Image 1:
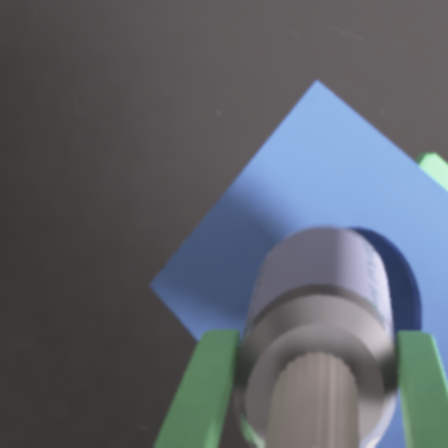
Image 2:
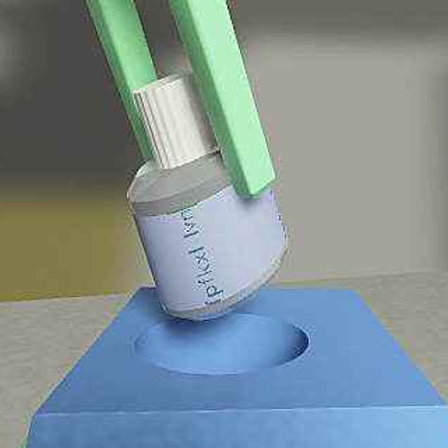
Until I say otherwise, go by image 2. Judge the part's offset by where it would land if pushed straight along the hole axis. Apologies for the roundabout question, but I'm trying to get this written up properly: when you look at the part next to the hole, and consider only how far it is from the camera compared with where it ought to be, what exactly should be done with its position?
Move it closer to the camera

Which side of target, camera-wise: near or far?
Far.

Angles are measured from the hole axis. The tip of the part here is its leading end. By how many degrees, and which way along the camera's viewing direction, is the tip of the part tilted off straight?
19° away from the camera

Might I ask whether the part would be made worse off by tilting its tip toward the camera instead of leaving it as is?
No

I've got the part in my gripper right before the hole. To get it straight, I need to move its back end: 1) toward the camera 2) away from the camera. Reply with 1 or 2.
2

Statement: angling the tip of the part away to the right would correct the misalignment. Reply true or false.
false
